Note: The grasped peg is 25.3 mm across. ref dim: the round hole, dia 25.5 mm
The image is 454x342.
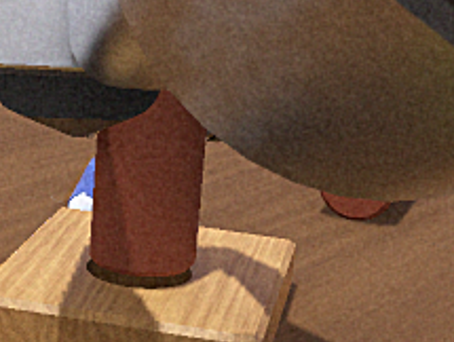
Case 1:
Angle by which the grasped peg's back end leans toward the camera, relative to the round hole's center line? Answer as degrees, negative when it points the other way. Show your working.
If it were straight, the grasped peg would be seen about 71° from end-on
It's seen about 74° from end-on
Its back end leans 74 - 71 = 3° away from the camera, so its leading end points toward the camera
=> -3
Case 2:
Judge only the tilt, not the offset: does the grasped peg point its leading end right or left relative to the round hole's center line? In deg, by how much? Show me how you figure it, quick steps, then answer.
Leading end at x=141, y=263
30 mm back along its center line: x=151, y=138
If it were straight, that would be at x=152, y=140
The difference has a component of 1.6 px left
At about 4.33 px/mm, that's 1.6 / 4.33 = 0.4 mm
Its back end leans asin(0.4 / 30) = 1° that way, so its leading end points right
=> right, 1°
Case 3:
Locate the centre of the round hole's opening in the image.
x=139, y=269
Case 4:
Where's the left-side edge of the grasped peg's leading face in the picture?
x=95, y=259
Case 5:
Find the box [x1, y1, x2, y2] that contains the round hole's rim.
[86, 252, 192, 288]
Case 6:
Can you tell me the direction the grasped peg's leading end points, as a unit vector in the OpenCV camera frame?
[-0.08, 0.97, 0.23]
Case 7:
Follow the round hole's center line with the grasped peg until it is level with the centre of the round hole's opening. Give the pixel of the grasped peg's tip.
x=141, y=272
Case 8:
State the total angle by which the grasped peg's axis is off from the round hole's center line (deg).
3°
